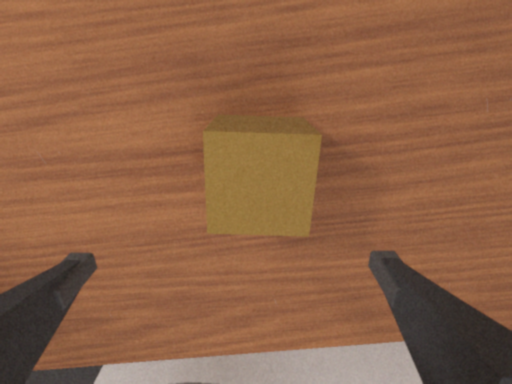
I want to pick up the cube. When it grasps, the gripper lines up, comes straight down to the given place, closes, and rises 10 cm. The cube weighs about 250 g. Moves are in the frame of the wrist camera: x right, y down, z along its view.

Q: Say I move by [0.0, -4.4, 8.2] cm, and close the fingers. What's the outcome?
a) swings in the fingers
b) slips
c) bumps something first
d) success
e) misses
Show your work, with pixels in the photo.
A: Open fingertips: [166, 166] and [319, 164]
Their height above the table: 3.6 cm
Way in: clear.
The fingers overlap it by 2.9 cm from their tips.
Width at the pads: 6.4 cm
Once gripped, the pads press on it head-on.
Weight: about 250 g
Center of mass: [259, 170], 0.5 cm horizontally from the middle of where it's gripped
The pads can hold that.
Answer: d

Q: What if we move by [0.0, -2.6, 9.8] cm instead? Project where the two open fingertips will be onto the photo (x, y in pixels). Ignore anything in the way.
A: [173, 192] and [314, 191]

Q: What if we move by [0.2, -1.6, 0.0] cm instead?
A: [100, 217] and [372, 215]

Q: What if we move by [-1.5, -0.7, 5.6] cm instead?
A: [125, 225] and [303, 223]

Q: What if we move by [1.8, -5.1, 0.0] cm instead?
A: [143, 127] and [416, 125]

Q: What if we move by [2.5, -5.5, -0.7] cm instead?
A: [156, 112] and [447, 109]

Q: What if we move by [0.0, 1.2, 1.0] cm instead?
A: [109, 283] and [359, 281]
